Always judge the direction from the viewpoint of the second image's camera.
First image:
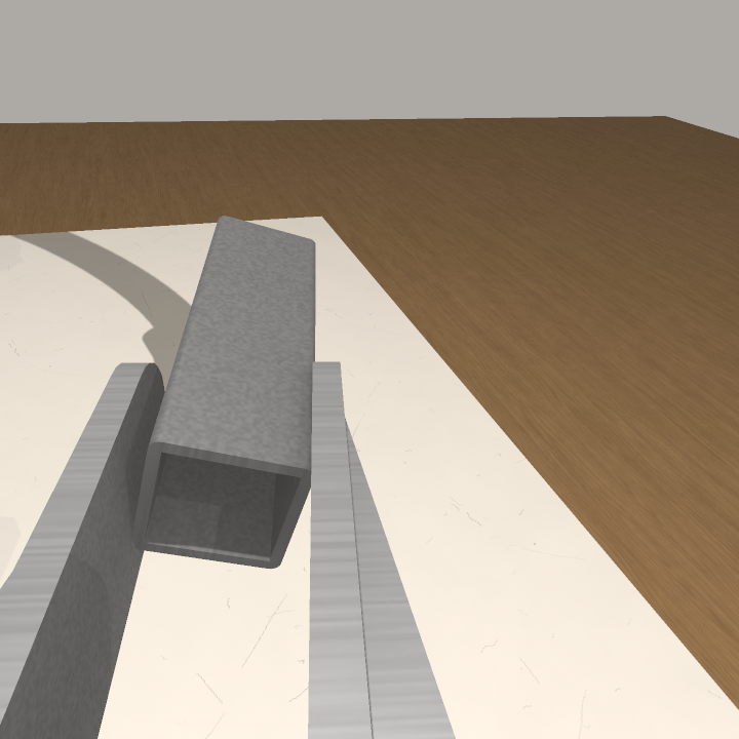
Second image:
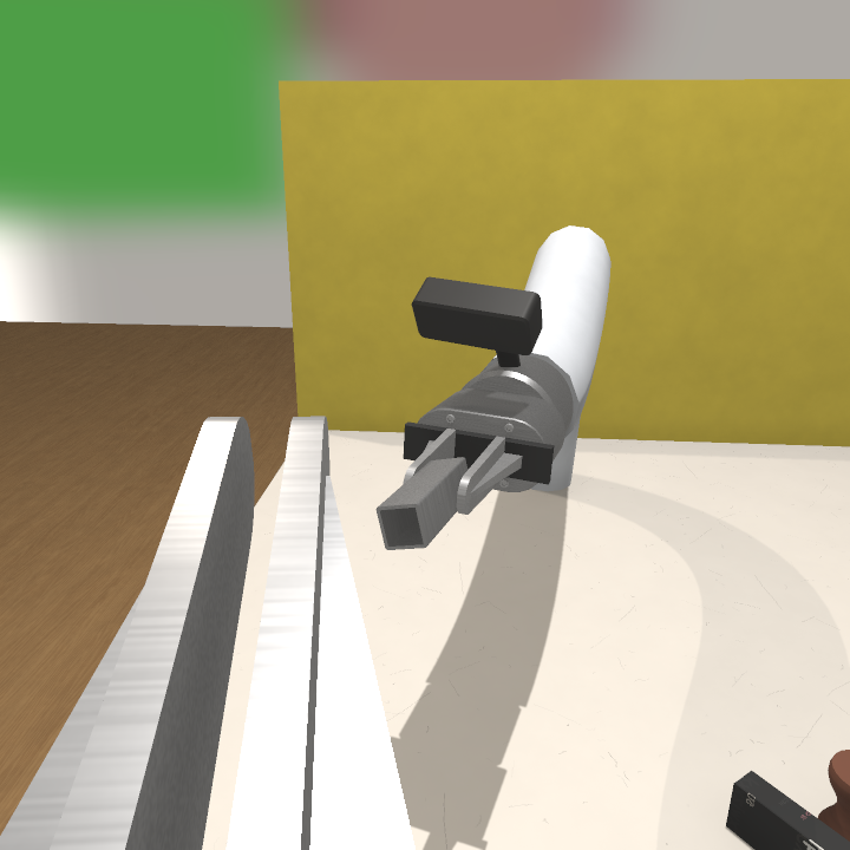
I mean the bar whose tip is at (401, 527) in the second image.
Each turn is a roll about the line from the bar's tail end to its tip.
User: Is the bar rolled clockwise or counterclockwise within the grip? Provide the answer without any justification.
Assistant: counterclockwise
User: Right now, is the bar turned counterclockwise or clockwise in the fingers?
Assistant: counterclockwise
